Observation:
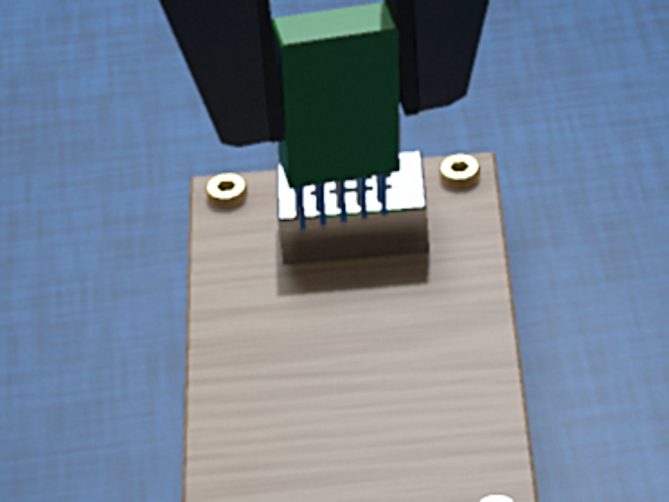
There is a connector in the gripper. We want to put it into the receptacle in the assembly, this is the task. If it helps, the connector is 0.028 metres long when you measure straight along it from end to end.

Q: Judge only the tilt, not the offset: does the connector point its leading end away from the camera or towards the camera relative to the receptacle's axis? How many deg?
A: 0°
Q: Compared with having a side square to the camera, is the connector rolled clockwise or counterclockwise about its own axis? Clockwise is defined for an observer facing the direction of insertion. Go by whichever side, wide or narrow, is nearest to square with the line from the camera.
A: counterclockwise
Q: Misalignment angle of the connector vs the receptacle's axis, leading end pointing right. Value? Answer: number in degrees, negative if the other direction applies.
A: -3
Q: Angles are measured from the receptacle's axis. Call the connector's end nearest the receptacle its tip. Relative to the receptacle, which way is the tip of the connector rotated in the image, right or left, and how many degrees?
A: Left, 3 degrees
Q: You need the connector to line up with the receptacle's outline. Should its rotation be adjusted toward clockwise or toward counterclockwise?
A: It should be adjusted toward clockwise.
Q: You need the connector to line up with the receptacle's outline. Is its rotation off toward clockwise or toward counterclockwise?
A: It's off toward counterclockwise.
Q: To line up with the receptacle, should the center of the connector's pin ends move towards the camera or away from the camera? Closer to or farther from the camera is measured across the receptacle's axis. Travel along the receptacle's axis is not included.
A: away
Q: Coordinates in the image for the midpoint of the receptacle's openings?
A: [350, 184]
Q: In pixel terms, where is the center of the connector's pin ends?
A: [341, 214]
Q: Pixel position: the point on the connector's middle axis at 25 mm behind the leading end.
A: [335, 46]
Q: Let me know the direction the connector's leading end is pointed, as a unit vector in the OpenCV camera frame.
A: [-0.02, 0.81, 0.58]
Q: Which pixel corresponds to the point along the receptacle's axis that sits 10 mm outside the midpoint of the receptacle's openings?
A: [345, 126]
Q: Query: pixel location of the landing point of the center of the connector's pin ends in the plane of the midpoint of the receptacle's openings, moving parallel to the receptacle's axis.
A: [356, 361]
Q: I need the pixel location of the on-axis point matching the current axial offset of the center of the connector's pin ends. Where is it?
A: [336, 41]
